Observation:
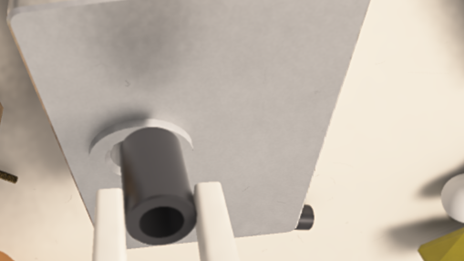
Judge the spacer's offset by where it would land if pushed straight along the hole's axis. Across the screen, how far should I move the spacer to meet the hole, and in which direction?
2.4 mm to the left

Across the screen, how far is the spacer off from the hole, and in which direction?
2.4 mm to the right

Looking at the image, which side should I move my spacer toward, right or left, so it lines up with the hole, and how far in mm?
Left, 2.4 mm

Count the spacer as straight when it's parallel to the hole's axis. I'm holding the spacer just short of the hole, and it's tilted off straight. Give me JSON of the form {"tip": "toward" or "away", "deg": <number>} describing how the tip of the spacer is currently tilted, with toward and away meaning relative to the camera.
{"tip": "away", "deg": 17}

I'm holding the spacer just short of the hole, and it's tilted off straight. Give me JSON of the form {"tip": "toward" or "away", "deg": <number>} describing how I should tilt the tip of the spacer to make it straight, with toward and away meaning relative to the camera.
{"tip": "toward", "deg": 17}

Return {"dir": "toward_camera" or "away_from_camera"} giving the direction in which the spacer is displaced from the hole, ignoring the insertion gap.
{"dir": "toward_camera"}

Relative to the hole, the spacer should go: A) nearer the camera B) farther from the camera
B

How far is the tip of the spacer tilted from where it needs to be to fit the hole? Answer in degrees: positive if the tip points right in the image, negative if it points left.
-2°
